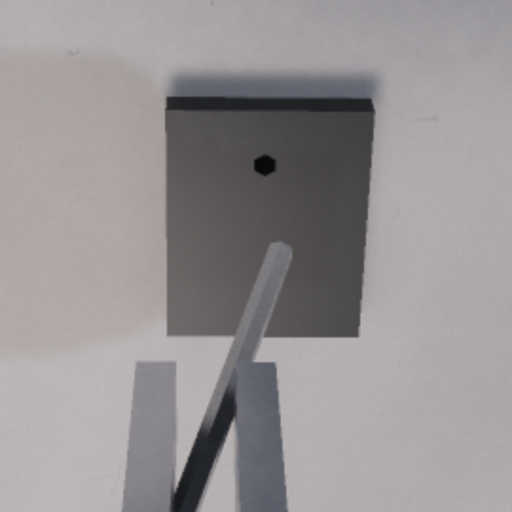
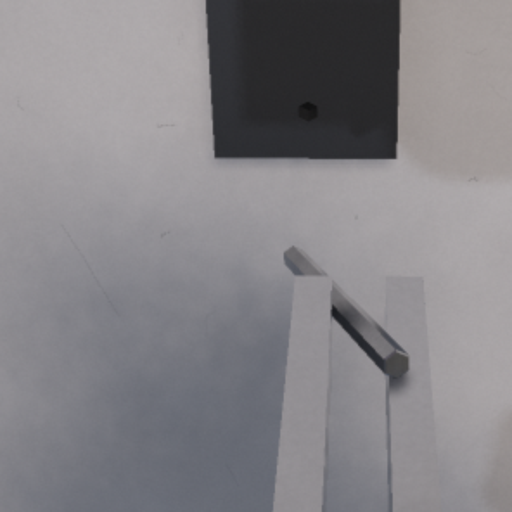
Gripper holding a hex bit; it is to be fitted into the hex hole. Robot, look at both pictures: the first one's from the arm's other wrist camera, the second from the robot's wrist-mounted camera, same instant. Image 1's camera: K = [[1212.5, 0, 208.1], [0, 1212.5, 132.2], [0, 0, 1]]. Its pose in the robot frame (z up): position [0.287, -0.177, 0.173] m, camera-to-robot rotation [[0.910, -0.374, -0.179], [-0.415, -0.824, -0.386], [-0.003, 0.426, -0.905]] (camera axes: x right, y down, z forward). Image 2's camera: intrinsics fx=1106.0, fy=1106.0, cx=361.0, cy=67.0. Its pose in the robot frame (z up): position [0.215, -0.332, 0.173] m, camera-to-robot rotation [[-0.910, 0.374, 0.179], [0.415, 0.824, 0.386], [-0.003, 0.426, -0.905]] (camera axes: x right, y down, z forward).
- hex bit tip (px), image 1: [281, 249]
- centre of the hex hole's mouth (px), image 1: [265, 165]
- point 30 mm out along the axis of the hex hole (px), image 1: [274, 267]
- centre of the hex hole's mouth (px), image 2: [307, 111]
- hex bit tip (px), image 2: [293, 256]
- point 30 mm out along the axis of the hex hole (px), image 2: [298, 206]
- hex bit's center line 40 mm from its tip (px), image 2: [384, 351]
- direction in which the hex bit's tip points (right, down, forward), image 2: [-0.31, -0.10, 0.95]
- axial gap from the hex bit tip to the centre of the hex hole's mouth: 34.6 mm
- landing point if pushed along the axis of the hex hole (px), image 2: [304, 140]
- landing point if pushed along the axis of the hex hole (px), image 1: [270, 133]
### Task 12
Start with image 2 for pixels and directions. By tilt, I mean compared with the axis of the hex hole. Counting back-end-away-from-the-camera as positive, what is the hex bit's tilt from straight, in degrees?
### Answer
-21 degrees
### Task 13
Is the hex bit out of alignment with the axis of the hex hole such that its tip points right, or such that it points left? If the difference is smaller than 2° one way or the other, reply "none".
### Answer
left
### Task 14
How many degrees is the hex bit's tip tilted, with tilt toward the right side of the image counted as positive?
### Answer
-16°
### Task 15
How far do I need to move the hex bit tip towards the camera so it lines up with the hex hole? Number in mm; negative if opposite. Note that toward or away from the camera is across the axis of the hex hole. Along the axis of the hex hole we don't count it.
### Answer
5.6
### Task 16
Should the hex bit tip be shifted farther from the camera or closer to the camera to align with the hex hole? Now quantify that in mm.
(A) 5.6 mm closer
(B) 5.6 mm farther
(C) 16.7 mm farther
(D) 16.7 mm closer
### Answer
A
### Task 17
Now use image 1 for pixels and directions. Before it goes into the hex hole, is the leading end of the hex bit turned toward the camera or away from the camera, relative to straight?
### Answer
toward
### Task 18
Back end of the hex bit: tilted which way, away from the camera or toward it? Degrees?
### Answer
Away from the camera, 17°
